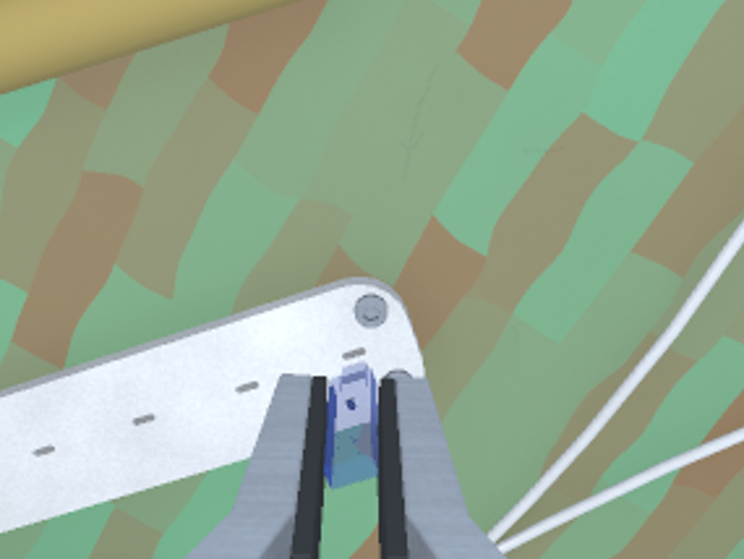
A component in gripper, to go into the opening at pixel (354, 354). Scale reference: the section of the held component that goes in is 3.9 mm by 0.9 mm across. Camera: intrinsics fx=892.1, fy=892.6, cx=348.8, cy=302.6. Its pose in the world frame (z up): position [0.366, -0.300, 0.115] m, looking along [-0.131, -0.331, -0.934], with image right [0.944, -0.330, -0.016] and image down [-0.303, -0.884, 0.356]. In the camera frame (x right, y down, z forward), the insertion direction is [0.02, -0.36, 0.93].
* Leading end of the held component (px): (354,366)
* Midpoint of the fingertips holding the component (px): (352,416)
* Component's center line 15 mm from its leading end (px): (352,415)
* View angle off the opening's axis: 24°
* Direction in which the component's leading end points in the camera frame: [0.02, -0.36, 0.93]
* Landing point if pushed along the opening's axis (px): (355,308)
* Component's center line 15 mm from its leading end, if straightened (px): (353,414)

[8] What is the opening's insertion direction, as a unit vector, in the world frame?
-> [0.00, 0.00, -1.00]

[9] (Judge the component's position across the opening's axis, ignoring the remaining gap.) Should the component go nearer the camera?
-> No

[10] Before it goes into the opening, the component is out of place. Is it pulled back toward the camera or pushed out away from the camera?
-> Pulled back

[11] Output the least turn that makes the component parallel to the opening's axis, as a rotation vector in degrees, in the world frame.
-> [0, 0, 0]

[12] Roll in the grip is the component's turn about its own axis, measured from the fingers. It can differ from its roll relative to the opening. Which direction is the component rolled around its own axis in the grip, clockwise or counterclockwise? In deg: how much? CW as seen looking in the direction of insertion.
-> Unclear from this view: probably between 13° counterclockwise and 43° counterclockwise. A closer look or another angle would help.

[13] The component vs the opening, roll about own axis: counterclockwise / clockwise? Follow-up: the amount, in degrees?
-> Unclear from this view: probably between 20° clockwise and 10° counterclockwise. I'd look again from closer, or from another side.

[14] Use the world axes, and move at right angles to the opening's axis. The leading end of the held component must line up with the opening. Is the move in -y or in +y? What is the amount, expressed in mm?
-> -y, 8 mm

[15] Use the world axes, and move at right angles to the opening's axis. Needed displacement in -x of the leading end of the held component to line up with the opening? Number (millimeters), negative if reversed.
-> 3
